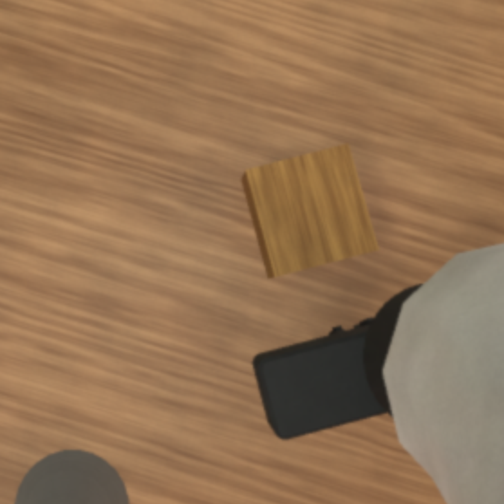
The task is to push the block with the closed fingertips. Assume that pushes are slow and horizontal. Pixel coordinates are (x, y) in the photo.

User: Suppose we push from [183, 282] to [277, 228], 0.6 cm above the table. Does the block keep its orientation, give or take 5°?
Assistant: Yes
